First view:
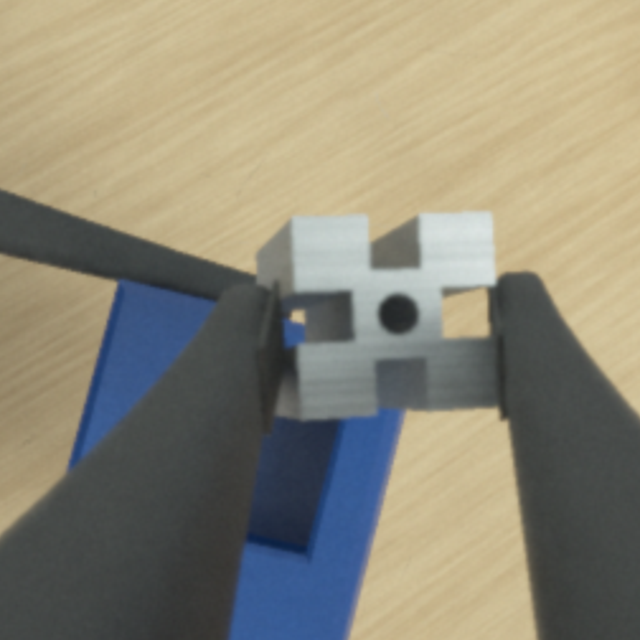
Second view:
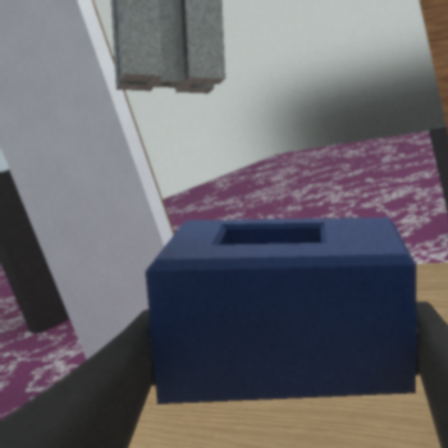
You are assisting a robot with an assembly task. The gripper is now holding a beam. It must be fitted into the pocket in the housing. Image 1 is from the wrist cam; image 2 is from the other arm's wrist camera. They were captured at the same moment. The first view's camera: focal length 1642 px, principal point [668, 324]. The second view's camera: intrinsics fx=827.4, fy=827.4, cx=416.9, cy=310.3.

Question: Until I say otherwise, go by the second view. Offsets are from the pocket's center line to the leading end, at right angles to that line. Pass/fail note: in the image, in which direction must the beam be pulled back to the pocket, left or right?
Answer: Right

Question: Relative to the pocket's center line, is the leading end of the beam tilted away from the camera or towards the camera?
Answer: towards

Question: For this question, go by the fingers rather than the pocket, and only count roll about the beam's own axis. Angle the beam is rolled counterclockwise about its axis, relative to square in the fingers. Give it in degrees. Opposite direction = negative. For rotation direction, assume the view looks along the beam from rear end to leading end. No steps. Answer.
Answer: 0

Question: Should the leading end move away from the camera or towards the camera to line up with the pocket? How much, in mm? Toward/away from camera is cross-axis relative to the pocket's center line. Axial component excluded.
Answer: towards, 11.9 mm

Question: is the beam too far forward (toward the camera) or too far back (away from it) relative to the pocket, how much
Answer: too far back, 11.9 mm

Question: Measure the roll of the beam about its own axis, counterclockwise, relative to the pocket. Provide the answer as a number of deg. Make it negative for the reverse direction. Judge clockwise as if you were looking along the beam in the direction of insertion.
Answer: 17

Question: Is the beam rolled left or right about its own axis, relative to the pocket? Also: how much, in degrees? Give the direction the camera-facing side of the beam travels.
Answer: right, 17°
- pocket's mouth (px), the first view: [250, 467]
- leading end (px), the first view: [339, 329]
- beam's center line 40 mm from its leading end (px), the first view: [387, 316]
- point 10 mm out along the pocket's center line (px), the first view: [242, 468]
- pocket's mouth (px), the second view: [271, 233]
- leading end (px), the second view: [169, 84]
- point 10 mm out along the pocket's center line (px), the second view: [269, 186]
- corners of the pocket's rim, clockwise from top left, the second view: [226, 224], [320, 223], [321, 242], [216, 244]
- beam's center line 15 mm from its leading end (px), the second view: [165, 11]
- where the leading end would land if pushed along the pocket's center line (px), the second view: [180, 226]
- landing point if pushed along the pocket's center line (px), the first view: [353, 345]
